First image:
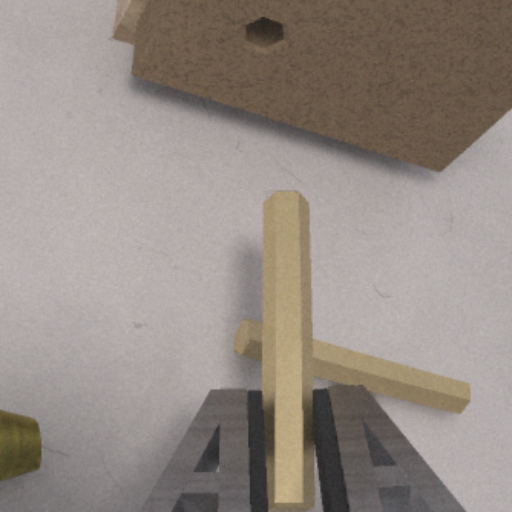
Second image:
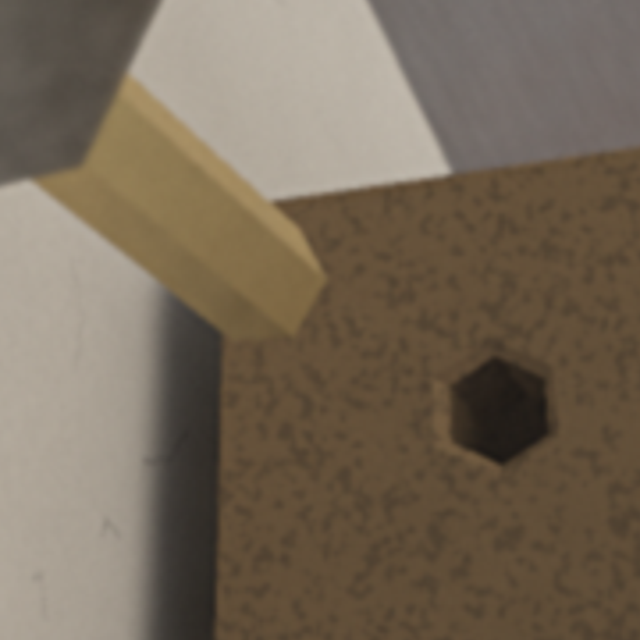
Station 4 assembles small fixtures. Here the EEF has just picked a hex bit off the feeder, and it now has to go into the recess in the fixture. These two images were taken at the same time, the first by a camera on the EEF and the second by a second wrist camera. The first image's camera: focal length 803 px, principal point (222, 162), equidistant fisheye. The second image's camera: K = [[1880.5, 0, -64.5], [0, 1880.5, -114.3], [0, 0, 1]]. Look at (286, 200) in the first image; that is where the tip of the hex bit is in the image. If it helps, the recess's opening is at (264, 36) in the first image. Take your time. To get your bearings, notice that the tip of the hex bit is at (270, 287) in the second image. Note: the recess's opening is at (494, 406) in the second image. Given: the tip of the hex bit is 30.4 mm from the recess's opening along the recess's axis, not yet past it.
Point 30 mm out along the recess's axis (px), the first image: (269, 183)
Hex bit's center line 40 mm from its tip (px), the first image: (287, 470)
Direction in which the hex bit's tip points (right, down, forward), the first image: [0.03, -0.83, 0.56]
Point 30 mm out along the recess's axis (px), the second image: (314, 213)
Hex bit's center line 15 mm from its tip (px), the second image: (129, 167)
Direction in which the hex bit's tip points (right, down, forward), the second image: [0.56, 0.51, 0.65]
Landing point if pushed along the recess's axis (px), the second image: (461, 471)
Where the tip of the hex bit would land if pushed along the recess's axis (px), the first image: (279, 52)
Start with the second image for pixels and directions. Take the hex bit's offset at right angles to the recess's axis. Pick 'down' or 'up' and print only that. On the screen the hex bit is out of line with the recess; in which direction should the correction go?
up
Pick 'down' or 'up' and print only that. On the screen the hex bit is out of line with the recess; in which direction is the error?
down
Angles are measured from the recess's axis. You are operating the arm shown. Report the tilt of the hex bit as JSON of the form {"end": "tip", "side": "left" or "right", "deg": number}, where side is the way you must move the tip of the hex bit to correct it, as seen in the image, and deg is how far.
{"end": "tip", "side": "left", "deg": 3}
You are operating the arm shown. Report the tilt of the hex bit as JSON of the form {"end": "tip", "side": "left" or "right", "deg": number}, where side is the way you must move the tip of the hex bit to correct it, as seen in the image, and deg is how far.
{"end": "tip", "side": "left", "deg": 3}
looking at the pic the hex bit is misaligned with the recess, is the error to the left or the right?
to the left
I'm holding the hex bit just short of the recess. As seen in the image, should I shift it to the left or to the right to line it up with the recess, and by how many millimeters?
To the right, 2.8 mm
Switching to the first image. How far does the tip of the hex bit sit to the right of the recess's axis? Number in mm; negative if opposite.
2.4
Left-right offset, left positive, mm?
-2.4 mm
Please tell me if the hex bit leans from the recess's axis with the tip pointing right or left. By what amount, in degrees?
Right, 1°
